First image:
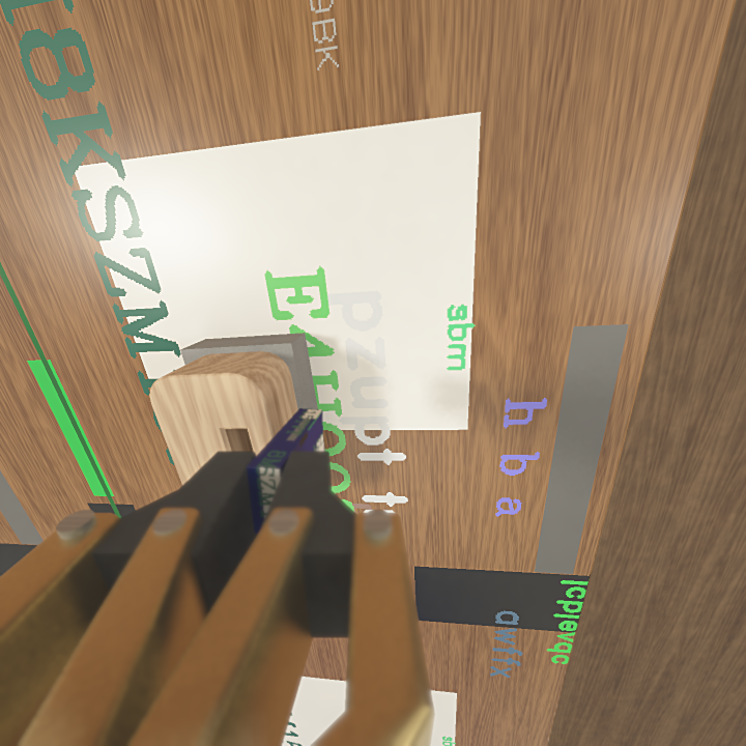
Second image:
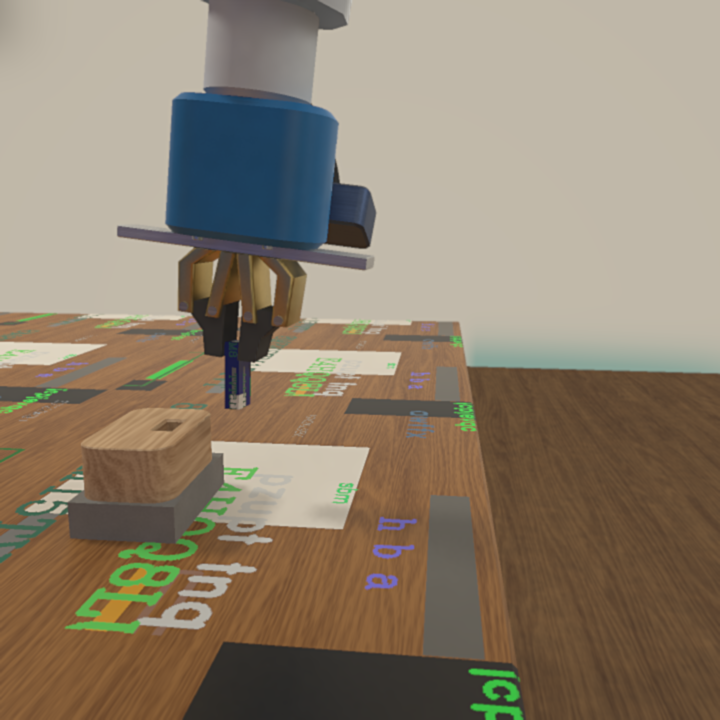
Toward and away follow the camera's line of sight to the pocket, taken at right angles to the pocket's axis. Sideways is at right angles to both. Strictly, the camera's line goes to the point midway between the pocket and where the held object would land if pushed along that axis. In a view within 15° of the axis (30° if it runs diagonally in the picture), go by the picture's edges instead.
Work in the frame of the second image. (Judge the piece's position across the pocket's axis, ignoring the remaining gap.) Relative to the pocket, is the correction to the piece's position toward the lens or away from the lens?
Toward the lens
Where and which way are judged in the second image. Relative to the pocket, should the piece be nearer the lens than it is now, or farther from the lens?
Nearer
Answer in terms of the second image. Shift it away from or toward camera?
Toward
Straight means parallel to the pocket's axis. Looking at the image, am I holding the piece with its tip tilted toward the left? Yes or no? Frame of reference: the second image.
Yes
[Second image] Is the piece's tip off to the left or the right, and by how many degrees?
The left, 2°
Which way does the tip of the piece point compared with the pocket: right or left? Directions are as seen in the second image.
Left
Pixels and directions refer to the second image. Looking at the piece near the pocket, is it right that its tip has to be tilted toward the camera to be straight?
No
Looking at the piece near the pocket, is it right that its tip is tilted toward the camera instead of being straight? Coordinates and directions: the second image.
Yes
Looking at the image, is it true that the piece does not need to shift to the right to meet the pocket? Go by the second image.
Yes
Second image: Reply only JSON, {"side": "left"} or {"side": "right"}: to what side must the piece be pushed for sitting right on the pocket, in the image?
{"side": "left"}
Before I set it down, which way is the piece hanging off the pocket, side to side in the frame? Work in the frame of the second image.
Right
